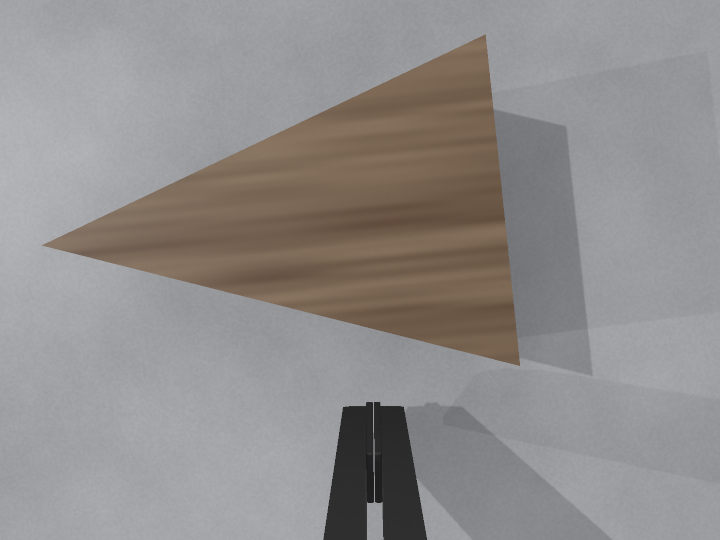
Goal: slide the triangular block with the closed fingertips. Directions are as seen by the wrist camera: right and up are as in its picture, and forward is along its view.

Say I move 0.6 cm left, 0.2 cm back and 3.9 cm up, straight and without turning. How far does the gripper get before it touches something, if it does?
About 1.8 cm
